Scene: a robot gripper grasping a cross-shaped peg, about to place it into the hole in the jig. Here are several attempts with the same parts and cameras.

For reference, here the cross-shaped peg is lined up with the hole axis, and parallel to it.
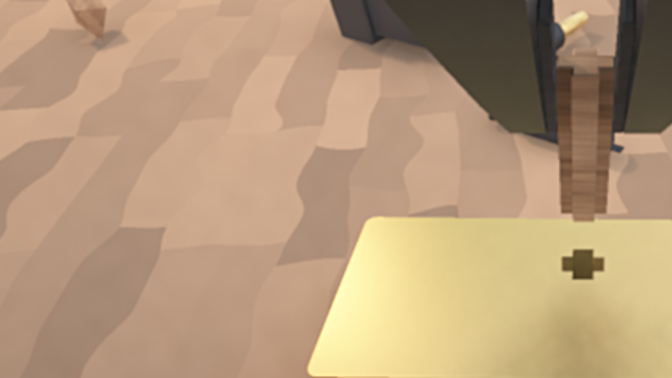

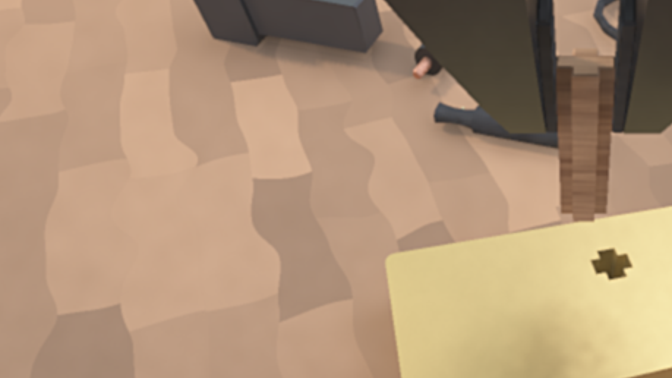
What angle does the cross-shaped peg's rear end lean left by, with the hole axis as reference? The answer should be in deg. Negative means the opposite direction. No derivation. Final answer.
4.6
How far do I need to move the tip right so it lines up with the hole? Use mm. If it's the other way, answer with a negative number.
9
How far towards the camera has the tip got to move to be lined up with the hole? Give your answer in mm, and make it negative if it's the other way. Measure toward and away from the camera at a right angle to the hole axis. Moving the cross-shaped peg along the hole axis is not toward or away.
-8
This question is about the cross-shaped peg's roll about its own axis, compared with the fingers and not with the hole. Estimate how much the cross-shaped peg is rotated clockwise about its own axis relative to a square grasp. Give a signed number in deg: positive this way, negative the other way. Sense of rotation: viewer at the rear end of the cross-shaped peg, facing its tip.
0.0
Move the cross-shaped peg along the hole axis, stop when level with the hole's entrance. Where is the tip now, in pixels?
[575, 281]

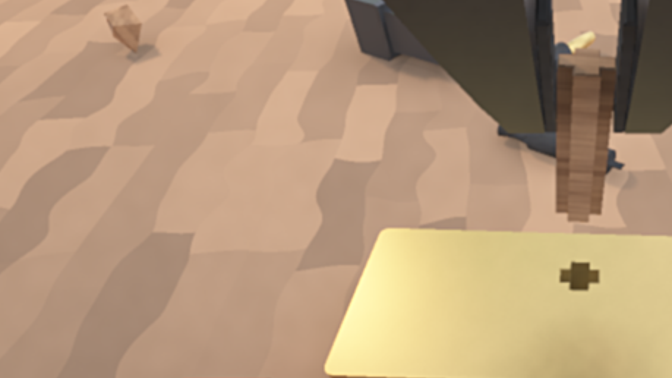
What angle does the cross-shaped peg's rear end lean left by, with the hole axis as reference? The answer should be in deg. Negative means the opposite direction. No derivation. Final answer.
-2.7
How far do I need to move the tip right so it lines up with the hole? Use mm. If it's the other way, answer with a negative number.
0
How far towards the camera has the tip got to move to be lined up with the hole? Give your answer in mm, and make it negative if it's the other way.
-5
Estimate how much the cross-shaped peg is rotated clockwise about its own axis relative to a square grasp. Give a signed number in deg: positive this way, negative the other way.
0.0
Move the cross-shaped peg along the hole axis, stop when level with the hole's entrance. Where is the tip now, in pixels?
[578, 289]

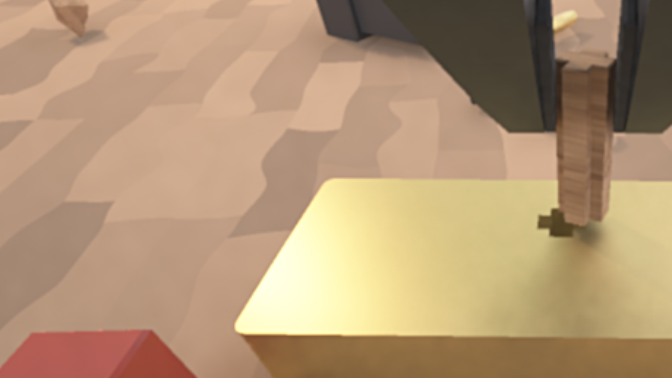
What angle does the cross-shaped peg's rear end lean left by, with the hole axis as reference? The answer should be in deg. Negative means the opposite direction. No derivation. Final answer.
0.0
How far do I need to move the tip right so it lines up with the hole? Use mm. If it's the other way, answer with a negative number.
-5
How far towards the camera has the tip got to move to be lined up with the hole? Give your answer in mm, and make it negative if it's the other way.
0
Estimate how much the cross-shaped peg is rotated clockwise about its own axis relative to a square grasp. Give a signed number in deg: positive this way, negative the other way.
21.8
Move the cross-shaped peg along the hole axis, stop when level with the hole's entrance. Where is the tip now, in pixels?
[583, 220]
